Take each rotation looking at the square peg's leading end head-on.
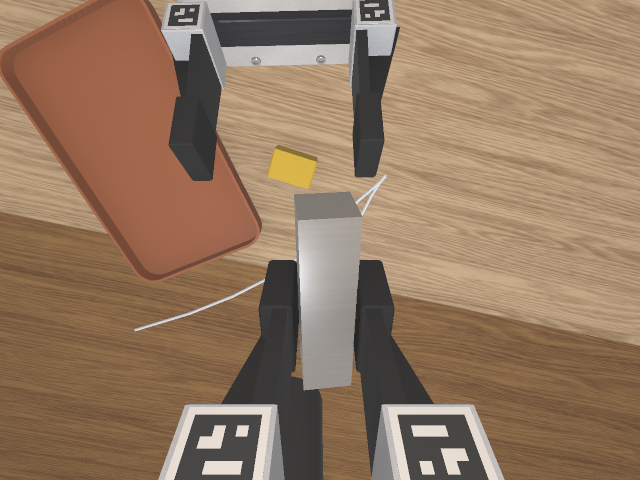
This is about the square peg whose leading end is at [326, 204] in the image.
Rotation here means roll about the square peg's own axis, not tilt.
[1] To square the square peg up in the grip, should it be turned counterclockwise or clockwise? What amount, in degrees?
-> clockwise, 7 degrees
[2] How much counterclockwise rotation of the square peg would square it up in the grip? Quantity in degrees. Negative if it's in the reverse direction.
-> -7
